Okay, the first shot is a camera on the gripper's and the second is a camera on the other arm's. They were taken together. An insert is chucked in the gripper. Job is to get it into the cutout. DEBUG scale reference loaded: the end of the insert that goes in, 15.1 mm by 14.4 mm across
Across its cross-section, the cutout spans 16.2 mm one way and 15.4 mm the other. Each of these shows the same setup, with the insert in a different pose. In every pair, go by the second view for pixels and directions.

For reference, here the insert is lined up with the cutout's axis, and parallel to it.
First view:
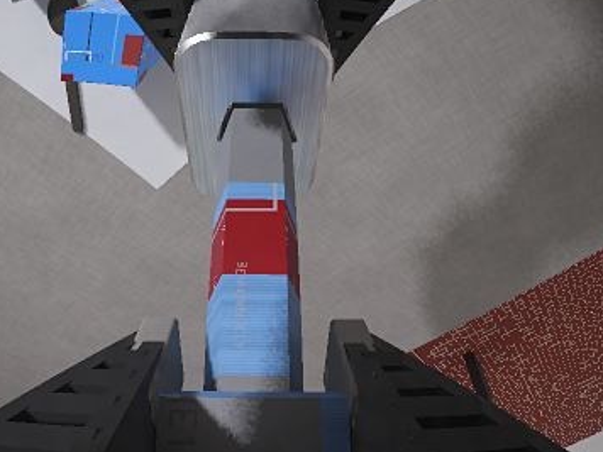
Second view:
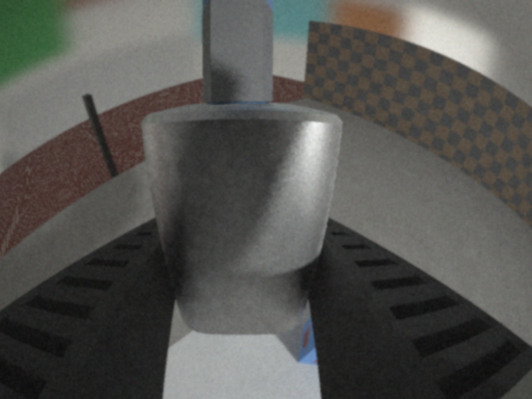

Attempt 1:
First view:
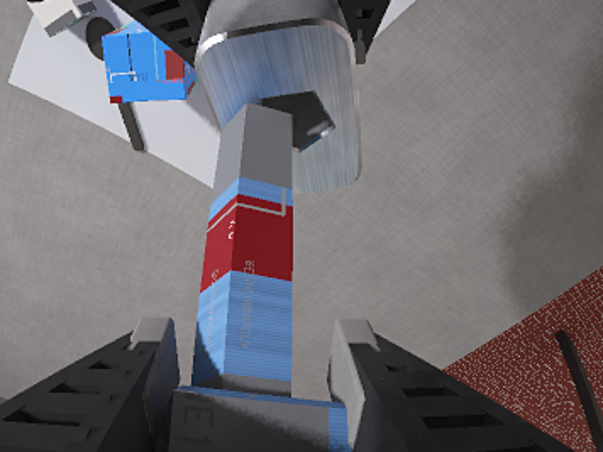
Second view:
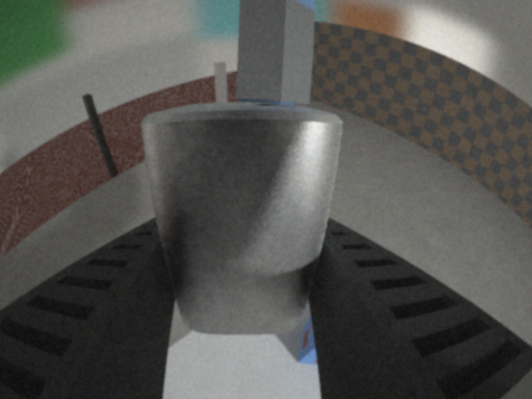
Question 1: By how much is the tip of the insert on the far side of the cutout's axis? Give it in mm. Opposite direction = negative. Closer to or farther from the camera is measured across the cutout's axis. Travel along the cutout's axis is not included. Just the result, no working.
0.4
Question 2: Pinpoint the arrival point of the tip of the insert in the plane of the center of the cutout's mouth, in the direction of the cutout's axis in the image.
(271, 105)
